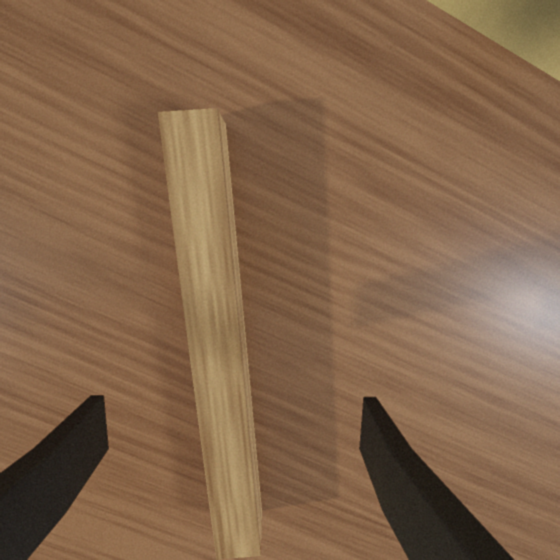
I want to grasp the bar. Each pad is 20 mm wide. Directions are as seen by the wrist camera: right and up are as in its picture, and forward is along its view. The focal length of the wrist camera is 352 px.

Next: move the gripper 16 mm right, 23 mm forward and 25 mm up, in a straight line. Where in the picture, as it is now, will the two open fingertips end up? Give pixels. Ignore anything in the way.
(178, 332) and (388, 334)

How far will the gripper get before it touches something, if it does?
All the way

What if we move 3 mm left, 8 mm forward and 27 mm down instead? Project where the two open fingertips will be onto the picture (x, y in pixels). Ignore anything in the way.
(109, 491) and (347, 490)
